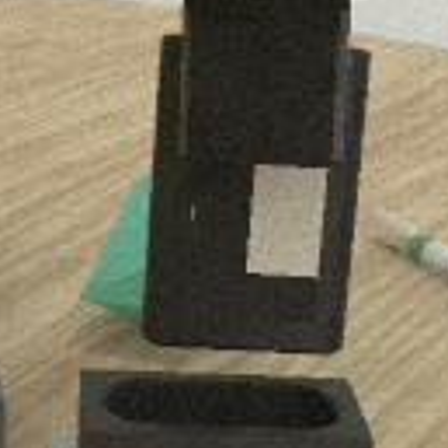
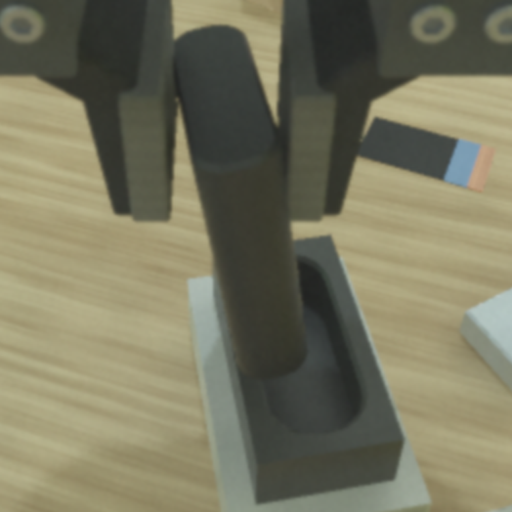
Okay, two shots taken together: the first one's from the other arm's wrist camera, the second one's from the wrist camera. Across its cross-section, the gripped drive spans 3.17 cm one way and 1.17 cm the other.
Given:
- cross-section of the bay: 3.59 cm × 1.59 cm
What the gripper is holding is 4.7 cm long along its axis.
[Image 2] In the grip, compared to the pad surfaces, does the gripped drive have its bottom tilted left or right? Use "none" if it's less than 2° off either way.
right

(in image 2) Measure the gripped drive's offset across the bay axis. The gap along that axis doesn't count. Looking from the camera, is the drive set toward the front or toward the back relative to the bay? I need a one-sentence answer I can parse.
It is set toward the back.

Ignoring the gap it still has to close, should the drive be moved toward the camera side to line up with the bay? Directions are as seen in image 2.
Yes

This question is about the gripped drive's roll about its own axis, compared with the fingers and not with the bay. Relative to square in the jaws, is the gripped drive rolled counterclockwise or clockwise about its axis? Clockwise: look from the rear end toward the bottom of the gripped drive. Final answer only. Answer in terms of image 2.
counterclockwise

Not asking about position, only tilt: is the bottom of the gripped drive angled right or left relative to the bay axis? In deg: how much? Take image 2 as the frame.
right, 7.3°

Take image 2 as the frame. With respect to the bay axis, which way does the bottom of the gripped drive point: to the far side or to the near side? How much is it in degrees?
far side, 1.3°
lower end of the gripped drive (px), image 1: (241, 342)
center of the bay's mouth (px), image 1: (222, 402)
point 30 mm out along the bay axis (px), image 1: (238, 216)
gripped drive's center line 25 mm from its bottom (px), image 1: (254, 184)
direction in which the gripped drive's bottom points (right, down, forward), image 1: [-0.08, 0.92, 0.37]
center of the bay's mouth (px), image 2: (298, 335)
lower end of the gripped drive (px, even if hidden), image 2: (258, 300)
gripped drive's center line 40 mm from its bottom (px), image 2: (226, 126)
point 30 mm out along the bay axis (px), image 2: (307, 217)
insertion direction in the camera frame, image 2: [0.01, 0.77, 0.64]
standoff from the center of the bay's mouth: 7 mm
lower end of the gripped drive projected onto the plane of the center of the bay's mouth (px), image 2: (257, 326)
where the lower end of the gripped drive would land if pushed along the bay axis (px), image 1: (237, 386)
